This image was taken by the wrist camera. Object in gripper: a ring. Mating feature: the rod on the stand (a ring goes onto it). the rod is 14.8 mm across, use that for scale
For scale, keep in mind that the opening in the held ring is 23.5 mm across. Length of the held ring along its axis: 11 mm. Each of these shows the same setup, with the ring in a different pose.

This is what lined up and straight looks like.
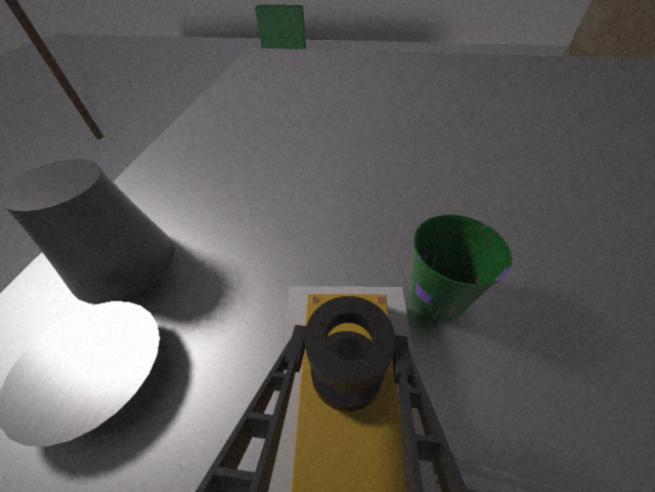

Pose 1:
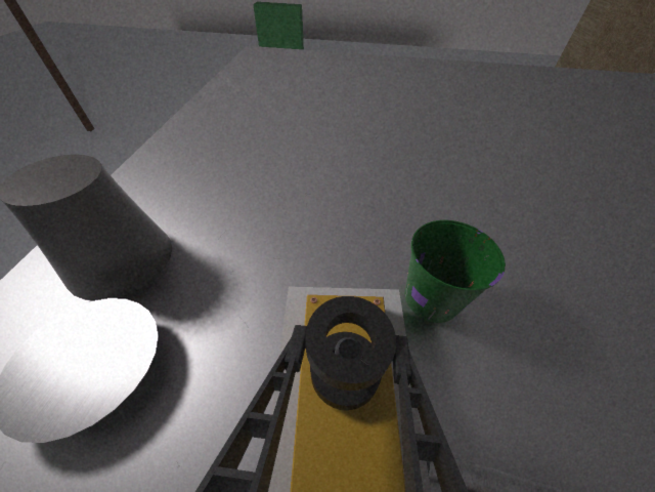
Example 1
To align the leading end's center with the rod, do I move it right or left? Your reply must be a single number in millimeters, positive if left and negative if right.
-0.7

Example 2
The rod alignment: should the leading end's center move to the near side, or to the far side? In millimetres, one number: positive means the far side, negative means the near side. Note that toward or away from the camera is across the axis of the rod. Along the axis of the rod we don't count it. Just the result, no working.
1.7
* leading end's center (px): [348, 344]

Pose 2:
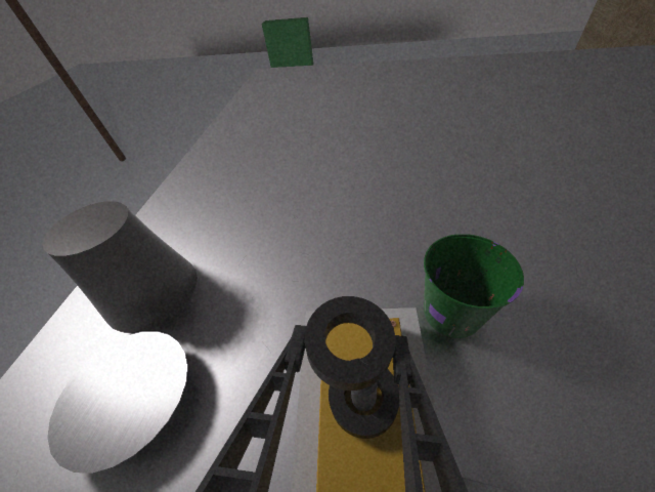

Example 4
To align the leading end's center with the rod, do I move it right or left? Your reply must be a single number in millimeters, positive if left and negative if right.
-6.1

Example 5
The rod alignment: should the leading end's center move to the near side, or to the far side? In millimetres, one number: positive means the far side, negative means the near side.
-9.7
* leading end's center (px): [349, 344]

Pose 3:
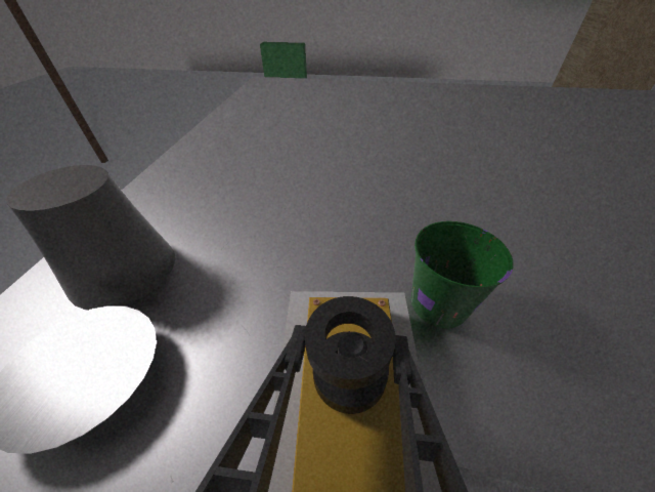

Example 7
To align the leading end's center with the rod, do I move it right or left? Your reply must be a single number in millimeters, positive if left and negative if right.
-1.7

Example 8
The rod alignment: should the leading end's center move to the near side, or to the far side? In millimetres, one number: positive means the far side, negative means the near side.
0.9
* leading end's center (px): [349, 344]

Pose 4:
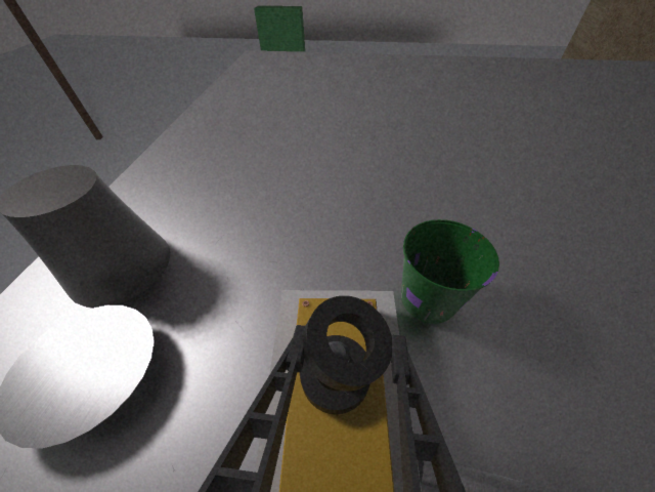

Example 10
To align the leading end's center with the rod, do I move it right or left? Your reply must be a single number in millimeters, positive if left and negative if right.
4.0

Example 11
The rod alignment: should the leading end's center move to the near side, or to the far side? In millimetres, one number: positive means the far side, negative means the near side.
-0.7
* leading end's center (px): [343, 344]
